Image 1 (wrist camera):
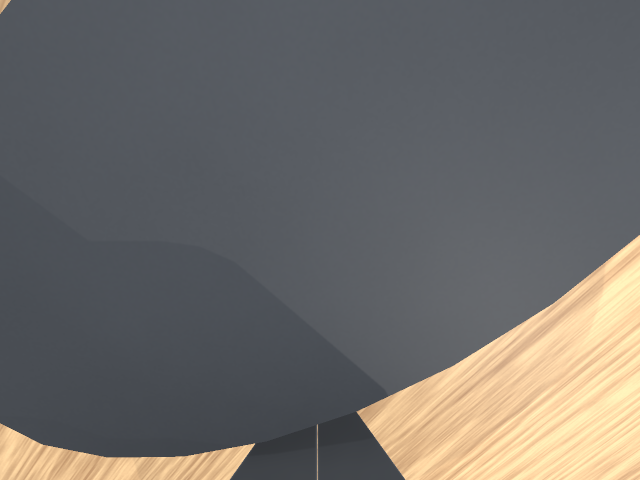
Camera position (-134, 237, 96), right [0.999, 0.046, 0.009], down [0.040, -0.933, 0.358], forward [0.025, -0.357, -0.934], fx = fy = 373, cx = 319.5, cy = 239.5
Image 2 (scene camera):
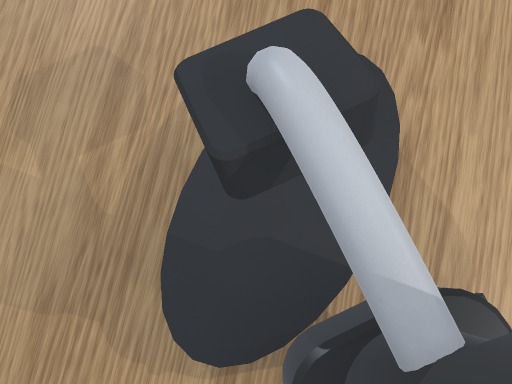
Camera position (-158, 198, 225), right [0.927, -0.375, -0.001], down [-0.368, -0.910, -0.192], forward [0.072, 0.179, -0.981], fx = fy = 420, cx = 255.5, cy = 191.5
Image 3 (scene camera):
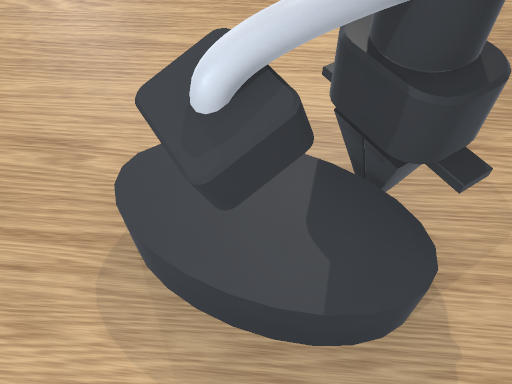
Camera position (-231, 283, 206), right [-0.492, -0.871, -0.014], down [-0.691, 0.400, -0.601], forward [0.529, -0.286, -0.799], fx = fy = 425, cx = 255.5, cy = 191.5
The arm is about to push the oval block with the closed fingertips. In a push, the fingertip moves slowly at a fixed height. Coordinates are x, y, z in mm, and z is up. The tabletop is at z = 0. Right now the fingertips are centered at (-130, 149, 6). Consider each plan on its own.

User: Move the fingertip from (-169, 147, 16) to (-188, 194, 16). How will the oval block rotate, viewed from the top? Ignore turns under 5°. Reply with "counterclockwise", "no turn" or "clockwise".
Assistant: clockwise

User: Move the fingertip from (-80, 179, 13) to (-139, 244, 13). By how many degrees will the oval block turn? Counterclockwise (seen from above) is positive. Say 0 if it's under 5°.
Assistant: 24

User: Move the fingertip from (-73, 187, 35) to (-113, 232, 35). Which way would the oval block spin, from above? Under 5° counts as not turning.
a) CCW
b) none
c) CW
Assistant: a
